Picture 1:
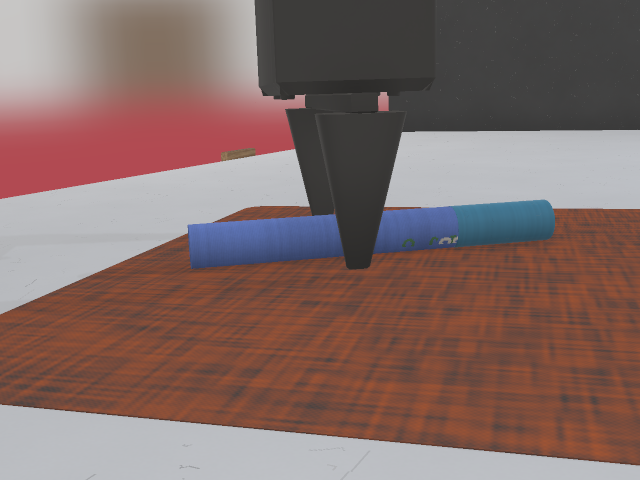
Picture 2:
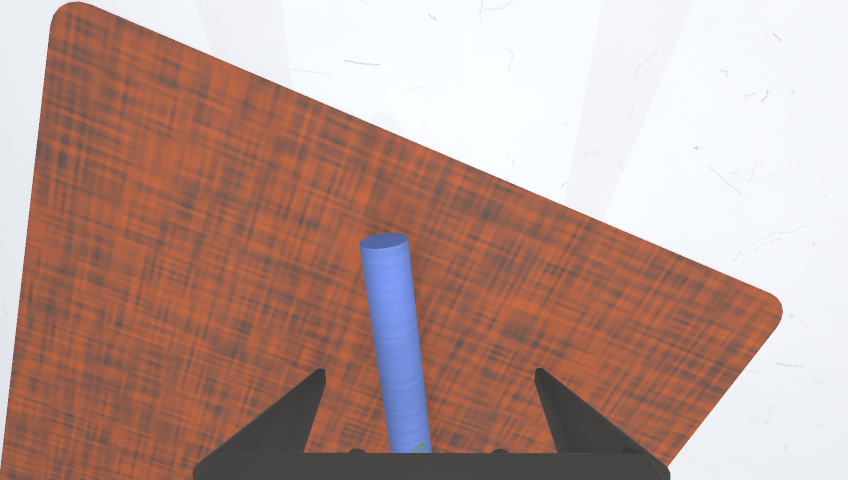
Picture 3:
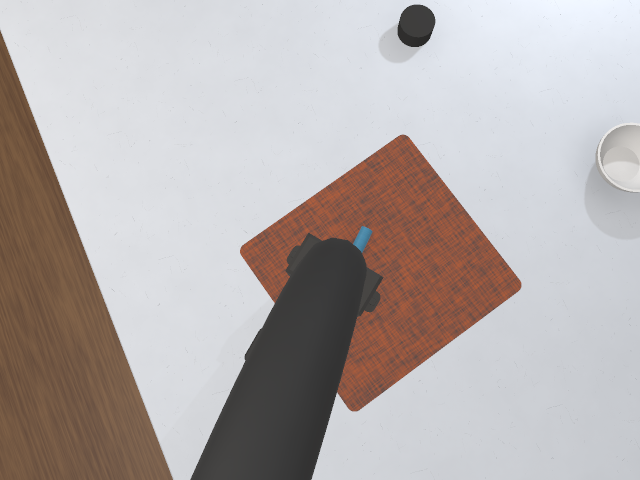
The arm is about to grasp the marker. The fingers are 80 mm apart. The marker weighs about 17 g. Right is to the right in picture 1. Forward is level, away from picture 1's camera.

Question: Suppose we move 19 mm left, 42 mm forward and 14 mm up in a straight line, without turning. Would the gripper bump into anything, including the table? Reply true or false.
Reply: true
